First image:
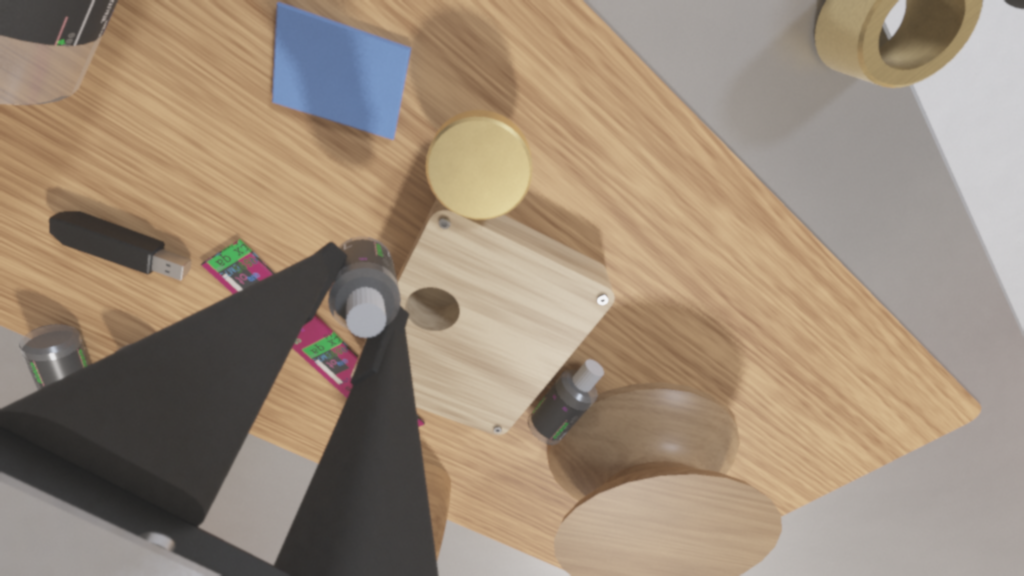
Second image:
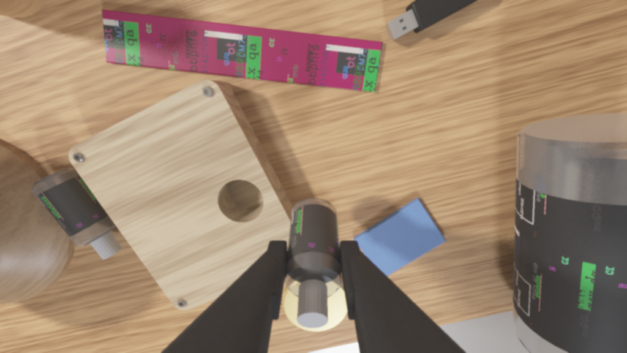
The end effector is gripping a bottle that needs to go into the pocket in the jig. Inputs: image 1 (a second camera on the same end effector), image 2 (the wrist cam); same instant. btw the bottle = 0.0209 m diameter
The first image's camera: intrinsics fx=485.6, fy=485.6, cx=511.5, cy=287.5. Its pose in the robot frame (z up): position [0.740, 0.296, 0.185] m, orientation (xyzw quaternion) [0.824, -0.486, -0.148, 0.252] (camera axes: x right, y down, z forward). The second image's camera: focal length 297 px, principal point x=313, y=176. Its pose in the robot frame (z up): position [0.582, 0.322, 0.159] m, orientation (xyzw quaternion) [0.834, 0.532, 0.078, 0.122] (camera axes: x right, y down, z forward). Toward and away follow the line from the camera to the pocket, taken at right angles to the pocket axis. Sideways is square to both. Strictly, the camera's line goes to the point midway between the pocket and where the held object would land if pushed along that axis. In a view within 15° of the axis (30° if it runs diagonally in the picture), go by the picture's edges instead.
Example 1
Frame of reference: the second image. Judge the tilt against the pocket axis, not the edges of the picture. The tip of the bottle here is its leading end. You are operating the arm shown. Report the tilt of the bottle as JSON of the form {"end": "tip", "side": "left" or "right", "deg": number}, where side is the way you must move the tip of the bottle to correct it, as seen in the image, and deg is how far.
{"end": "tip", "side": "right", "deg": 6}

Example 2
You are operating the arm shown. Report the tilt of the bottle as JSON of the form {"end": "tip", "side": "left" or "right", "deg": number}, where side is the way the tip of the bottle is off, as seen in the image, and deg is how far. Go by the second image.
{"end": "tip", "side": "left", "deg": 6}

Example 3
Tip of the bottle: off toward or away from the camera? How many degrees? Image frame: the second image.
Toward, 20°

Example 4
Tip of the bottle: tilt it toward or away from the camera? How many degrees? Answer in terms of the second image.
Away, 20°

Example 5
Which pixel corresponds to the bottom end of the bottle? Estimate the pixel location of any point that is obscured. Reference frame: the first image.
x=362, y=262

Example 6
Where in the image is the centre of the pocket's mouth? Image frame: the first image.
x=432, y=309

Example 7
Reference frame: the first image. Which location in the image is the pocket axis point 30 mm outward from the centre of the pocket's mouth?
x=421, y=357

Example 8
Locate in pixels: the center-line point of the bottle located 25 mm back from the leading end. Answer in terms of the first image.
x=364, y=286

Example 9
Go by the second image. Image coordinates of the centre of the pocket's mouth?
x=240, y=201

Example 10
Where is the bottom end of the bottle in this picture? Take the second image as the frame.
x=314, y=211

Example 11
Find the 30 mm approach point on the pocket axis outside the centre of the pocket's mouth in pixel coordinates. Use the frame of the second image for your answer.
x=223, y=228

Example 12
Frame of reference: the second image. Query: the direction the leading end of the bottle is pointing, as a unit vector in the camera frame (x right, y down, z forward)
[0.01, -0.61, 0.79]

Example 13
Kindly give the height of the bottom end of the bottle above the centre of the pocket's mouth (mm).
11.6

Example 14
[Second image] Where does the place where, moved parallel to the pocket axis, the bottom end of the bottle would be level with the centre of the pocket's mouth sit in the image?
x=314, y=202

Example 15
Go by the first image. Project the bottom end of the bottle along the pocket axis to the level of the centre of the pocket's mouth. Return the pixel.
x=370, y=247

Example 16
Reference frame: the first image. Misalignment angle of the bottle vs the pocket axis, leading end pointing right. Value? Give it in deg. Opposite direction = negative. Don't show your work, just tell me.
-11
